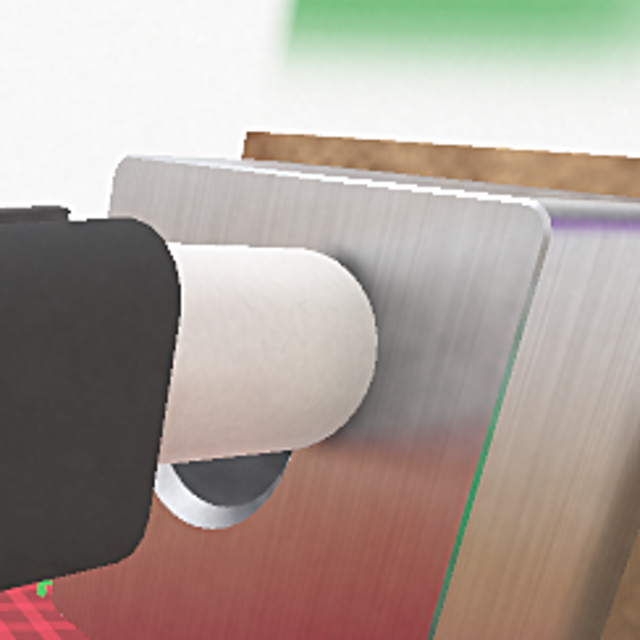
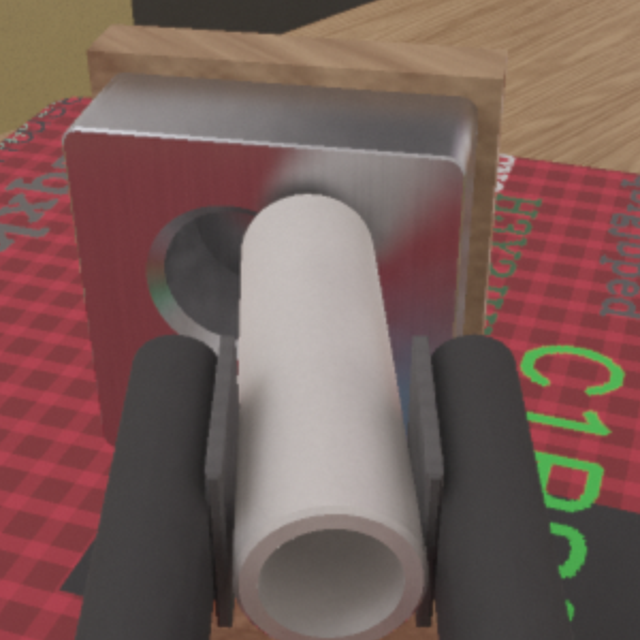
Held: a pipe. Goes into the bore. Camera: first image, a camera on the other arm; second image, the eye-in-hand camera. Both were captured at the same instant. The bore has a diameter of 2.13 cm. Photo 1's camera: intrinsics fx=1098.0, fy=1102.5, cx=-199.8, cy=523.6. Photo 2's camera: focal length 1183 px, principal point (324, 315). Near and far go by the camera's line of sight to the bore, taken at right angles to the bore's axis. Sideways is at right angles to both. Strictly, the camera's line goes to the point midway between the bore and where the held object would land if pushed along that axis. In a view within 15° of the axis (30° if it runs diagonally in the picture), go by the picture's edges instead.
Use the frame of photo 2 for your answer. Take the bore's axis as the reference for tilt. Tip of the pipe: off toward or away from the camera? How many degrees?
Away, 7°

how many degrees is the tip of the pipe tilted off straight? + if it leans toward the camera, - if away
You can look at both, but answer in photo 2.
-7°

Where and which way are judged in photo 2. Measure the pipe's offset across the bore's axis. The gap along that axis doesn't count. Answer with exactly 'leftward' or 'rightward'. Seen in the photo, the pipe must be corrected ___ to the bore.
leftward

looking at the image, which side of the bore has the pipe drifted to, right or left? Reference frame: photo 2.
right

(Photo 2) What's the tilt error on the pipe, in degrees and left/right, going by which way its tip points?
12° left

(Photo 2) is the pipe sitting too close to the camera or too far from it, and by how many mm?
too close to the camera, 11.1 mm

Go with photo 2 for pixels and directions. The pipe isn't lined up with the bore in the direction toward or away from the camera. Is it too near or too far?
Too near

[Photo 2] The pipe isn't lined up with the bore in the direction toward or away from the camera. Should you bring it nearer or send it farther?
Farther
